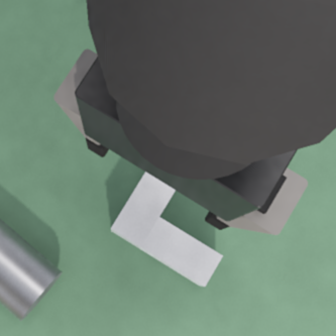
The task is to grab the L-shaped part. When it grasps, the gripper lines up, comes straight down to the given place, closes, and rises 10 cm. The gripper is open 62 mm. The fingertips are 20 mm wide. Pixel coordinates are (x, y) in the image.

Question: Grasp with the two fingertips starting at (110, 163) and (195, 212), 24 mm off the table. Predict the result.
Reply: It's held firmly, and lifts cleanly.
